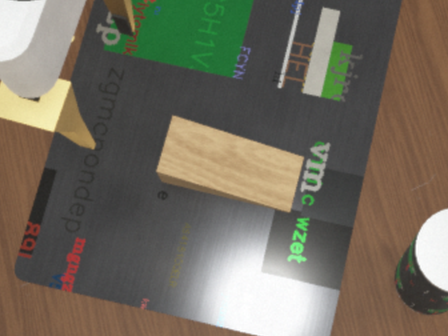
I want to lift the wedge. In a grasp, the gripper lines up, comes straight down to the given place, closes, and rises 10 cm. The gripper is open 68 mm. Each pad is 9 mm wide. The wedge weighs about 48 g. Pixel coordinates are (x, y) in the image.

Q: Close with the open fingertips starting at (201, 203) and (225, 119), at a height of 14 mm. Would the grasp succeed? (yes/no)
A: yes
